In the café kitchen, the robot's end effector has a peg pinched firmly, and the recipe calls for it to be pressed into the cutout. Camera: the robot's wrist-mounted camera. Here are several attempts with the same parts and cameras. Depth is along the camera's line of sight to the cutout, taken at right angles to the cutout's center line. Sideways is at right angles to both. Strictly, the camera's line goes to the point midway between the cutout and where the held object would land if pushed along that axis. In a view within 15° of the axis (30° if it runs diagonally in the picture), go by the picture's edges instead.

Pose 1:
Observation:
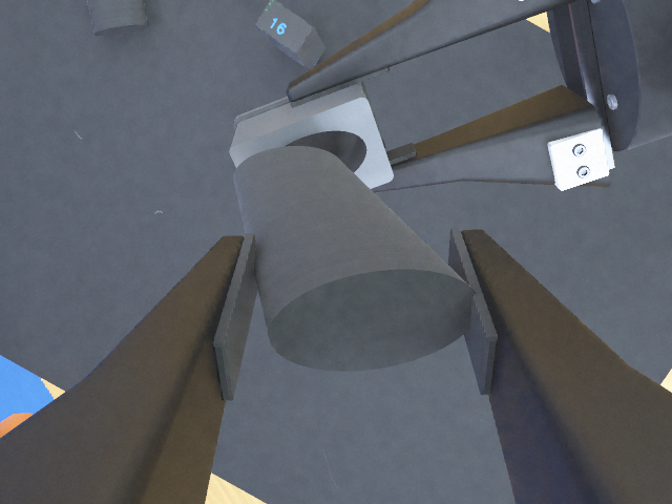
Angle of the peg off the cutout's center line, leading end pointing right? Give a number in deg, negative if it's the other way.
-8
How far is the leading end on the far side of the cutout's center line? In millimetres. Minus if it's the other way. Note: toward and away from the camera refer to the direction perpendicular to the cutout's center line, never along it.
-0.5
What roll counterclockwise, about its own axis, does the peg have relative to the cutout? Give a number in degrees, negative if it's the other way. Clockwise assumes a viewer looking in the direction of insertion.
-18
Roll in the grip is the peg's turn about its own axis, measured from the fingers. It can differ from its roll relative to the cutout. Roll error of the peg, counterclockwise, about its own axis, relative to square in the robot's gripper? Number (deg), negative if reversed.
1
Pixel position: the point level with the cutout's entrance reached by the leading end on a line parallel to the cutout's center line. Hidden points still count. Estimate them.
[289, 163]
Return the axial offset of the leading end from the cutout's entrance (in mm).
10.0

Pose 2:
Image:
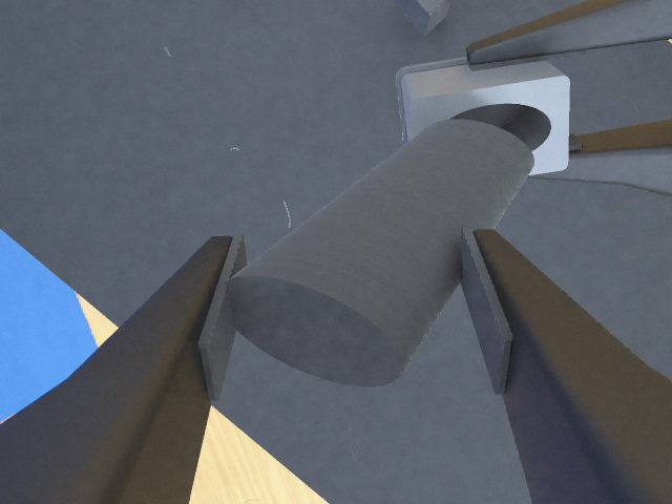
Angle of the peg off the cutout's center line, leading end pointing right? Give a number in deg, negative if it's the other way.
20
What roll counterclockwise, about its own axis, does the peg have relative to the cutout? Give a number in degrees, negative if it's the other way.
-15
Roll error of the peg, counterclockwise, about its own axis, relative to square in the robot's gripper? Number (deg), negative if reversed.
-9
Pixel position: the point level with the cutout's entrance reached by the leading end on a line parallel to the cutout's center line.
[471, 141]
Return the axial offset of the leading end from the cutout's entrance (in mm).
7.6

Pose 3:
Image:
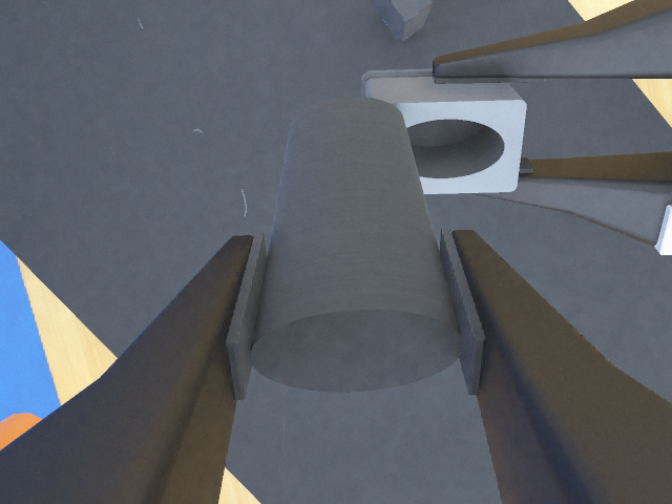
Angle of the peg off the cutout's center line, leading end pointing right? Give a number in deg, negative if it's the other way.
0
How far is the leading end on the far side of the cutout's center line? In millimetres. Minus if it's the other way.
-15.1
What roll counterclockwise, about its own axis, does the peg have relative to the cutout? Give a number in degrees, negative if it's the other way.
3
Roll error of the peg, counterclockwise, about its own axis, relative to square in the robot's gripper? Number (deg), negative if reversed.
3
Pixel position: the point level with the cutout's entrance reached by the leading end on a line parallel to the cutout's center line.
[346, 124]
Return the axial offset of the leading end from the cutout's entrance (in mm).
0.5

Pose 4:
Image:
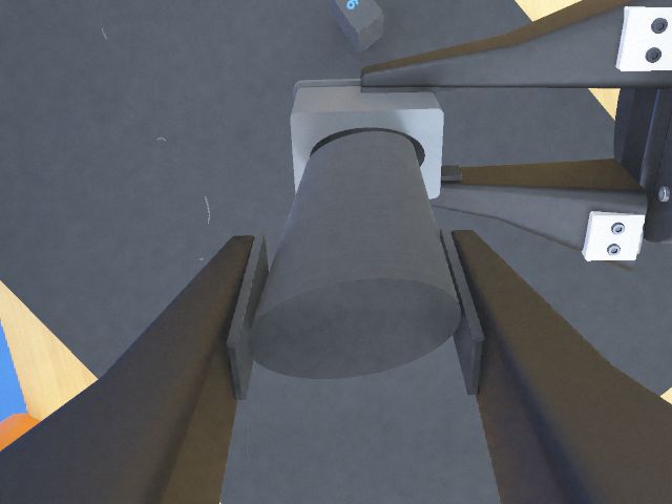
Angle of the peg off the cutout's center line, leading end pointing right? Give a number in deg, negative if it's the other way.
1
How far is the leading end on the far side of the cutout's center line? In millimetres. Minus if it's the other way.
-0.6
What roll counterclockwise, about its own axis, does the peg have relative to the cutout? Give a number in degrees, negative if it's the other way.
11
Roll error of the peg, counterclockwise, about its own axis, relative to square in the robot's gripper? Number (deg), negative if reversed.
11
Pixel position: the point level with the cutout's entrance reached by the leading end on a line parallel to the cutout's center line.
[359, 155]
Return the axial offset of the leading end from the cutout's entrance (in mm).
4.2

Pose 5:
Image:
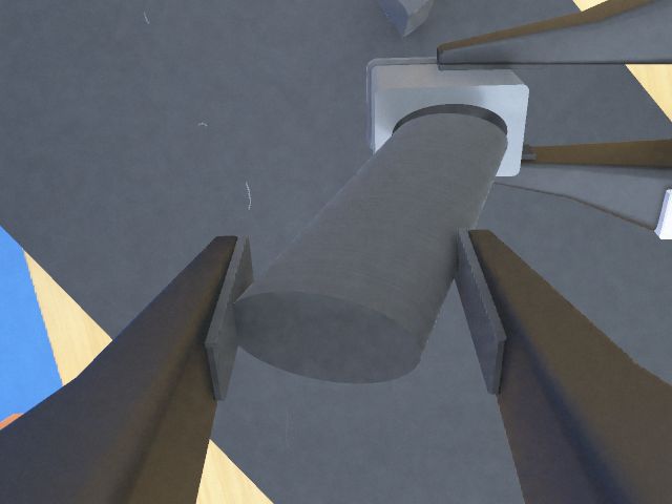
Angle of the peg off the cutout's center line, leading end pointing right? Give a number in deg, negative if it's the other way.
18
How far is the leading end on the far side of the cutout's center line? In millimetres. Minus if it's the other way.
-2.2
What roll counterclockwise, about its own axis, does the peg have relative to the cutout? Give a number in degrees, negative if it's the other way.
3
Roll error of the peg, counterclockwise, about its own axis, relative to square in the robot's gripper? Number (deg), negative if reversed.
3
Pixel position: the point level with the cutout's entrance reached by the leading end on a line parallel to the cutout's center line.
[443, 129]
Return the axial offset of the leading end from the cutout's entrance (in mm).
11.5

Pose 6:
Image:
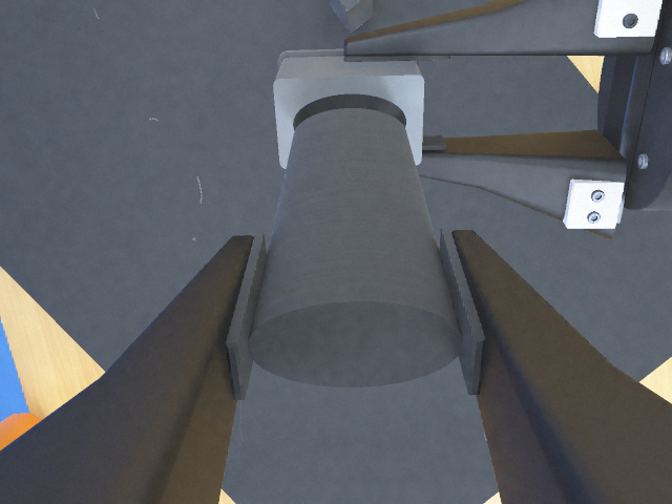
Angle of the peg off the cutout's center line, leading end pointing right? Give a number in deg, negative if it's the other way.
0
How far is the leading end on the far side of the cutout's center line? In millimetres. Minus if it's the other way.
0.0
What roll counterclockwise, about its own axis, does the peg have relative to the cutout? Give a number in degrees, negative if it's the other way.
0
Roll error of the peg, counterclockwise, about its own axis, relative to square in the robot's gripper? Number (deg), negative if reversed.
0
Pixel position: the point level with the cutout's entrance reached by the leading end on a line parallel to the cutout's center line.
[349, 123]
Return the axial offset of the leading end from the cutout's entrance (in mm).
11.7

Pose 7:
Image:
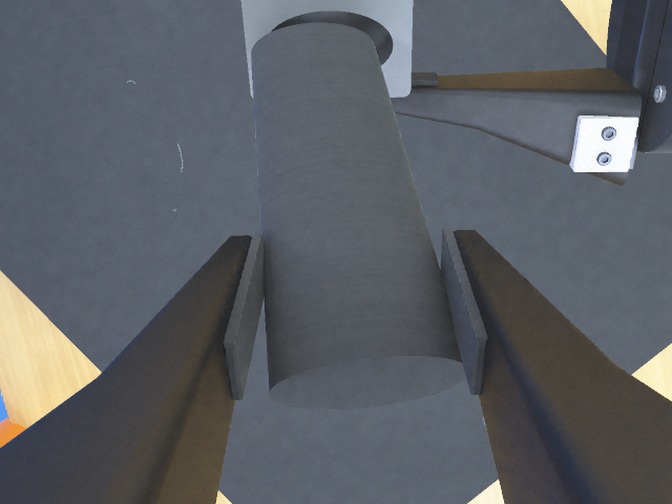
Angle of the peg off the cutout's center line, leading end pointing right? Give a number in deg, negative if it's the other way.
-7
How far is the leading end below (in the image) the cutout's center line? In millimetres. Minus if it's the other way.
0.3
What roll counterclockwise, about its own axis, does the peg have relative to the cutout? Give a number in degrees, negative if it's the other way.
-1
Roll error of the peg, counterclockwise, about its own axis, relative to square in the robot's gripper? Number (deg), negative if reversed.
-2
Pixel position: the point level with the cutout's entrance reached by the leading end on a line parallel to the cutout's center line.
[314, 48]
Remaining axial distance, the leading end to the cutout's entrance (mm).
Can't tell exactly when looking along the axis: roughly 0 to 13 mm. A look from the side would help.

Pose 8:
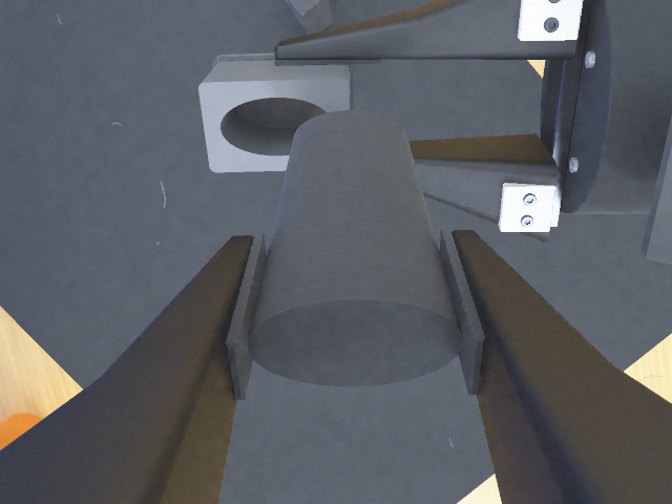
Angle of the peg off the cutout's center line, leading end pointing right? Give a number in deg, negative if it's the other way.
0
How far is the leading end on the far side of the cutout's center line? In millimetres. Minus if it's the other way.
-4.1
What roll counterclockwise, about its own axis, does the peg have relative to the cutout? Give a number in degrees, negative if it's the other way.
0
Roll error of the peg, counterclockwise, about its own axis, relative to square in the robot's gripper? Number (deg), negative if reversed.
0
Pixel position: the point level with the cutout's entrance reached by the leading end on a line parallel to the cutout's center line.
[349, 126]
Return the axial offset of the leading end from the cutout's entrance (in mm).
11.5
